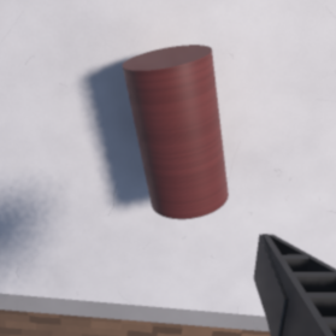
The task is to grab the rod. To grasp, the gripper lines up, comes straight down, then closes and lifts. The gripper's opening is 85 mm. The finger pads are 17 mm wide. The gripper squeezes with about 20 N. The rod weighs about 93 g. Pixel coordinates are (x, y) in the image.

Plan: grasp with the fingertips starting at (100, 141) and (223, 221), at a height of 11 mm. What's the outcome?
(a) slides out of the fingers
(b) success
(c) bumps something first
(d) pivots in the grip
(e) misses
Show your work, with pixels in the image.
Way in: clear.
The fingers overlap it by 31 mm from their tips.
They meet a corner or a slope.
That's too steep for friction to hold.
Answer: a
